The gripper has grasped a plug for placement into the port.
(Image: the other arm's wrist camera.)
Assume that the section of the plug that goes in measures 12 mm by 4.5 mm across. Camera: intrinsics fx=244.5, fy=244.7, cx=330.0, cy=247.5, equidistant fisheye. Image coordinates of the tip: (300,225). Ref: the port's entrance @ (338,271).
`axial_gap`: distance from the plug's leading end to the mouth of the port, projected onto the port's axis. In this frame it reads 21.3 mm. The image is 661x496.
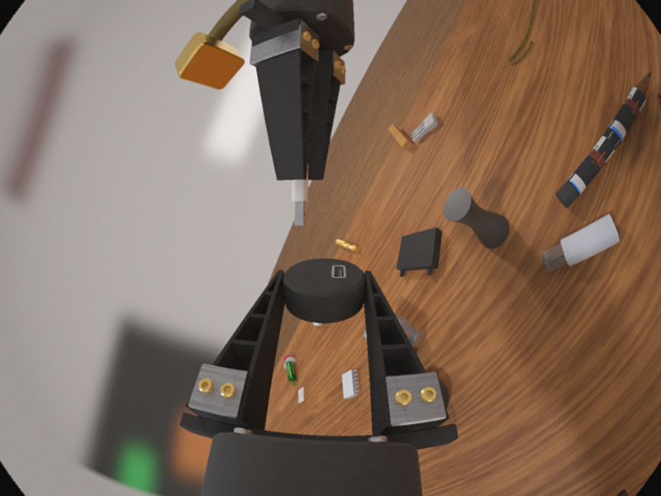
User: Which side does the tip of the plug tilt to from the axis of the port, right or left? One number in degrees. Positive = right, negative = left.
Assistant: -1
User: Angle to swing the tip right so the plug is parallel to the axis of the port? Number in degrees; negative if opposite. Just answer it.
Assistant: 1
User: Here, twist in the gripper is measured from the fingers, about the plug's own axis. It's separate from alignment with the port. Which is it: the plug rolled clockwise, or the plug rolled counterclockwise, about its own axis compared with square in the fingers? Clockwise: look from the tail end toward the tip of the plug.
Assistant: Counterclockwise
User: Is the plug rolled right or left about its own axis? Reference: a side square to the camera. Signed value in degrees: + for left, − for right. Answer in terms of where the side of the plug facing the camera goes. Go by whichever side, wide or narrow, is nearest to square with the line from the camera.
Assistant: 4
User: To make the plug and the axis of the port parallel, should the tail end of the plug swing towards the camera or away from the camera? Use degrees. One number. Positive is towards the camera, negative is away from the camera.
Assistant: 13
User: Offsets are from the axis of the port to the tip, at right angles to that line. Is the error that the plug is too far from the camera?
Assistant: Yes
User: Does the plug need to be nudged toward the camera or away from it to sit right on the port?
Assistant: Toward it
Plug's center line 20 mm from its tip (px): (300,187)
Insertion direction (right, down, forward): [0.00, 0.94, 0.34]
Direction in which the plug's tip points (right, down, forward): [-0.01, 0.99, 0.13]
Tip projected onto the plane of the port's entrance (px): (301,263)
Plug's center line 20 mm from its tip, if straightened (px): (298,187)
